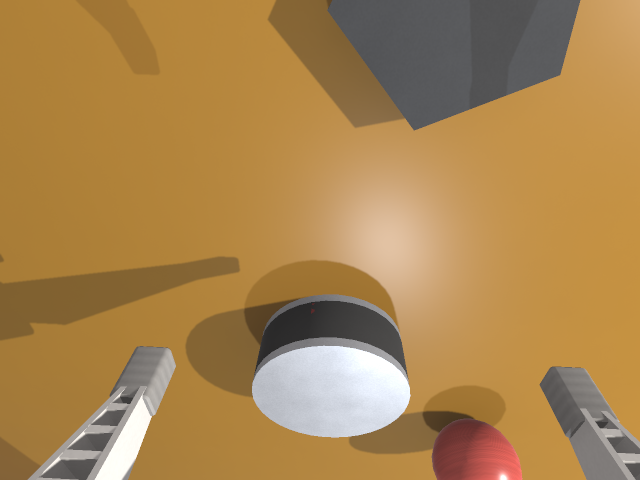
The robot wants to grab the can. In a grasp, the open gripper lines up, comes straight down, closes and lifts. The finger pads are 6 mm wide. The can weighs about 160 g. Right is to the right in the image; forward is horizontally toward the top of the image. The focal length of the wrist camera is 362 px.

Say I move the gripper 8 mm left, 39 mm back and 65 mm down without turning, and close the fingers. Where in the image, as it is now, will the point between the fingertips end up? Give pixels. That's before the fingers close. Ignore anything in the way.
[330, 301]

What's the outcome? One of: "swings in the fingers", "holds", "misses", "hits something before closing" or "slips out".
misses

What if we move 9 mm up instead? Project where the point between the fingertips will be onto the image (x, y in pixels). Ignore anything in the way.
[358, 394]

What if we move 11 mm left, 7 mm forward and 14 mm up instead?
[316, 398]

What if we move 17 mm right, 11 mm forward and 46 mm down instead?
[400, 240]

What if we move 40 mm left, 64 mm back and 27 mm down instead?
[257, 401]

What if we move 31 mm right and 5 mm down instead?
[464, 356]

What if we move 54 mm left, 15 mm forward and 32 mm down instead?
[195, 249]

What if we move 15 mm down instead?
[354, 324]
